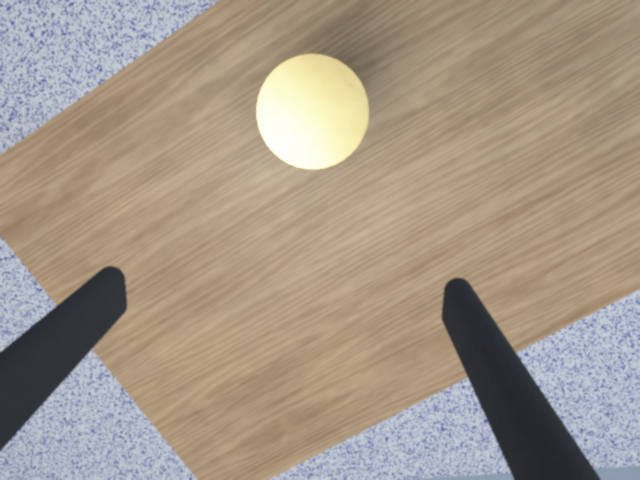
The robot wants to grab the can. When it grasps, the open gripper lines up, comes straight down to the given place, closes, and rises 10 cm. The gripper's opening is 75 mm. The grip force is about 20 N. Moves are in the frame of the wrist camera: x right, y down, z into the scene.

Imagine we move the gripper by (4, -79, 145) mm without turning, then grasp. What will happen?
It's held firmly, and lifts cleanly.

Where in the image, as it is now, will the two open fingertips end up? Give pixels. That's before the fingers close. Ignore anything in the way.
(237, 107) and (385, 111)
